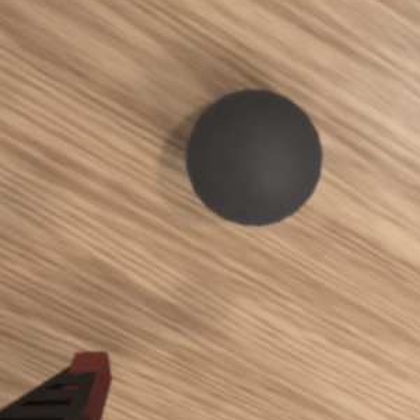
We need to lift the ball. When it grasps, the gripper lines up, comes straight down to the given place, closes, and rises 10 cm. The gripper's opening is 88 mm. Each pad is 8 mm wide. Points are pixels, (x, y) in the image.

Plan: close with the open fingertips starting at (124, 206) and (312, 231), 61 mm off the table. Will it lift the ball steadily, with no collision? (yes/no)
no
